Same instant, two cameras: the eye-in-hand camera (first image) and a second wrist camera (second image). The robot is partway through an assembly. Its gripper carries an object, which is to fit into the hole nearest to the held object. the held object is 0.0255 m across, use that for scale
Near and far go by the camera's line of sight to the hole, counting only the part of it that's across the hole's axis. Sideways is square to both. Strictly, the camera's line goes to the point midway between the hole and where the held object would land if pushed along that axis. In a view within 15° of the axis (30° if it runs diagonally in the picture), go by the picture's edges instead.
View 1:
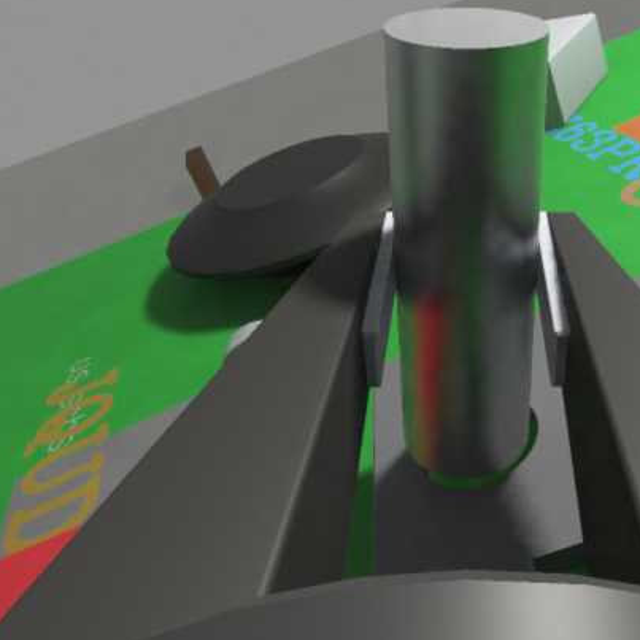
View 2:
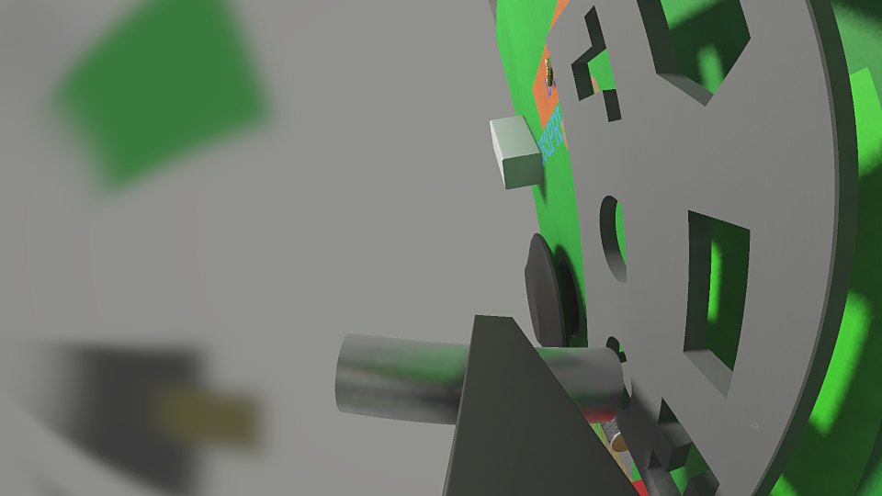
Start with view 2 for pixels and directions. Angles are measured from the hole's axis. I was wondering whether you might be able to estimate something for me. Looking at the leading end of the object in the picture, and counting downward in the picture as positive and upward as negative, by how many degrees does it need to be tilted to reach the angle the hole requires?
-10°

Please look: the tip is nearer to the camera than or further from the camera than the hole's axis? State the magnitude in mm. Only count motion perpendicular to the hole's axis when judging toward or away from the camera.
Nearer, 1.2 mm

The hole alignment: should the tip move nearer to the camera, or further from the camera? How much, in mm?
Further, 1.2 mm

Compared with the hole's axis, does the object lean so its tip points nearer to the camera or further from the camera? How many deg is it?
Further, 13°

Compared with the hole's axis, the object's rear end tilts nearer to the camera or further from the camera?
Nearer
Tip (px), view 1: (466, 428)
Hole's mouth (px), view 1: (478, 437)
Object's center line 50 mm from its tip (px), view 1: (466, 213)
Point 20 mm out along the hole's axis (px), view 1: (450, 364)
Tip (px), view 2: (604, 385)
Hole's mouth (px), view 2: (617, 373)
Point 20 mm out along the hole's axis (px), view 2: (561, 386)
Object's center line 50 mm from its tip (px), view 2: (452, 383)
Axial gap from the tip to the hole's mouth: 5.6 mm
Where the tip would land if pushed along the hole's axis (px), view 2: (620, 380)
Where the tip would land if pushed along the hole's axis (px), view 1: (473, 448)

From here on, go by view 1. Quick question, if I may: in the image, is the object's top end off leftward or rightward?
It is off 16° rightward.

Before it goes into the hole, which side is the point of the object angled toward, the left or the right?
It's angled toward the left.

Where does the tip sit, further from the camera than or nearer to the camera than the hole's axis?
Nearer
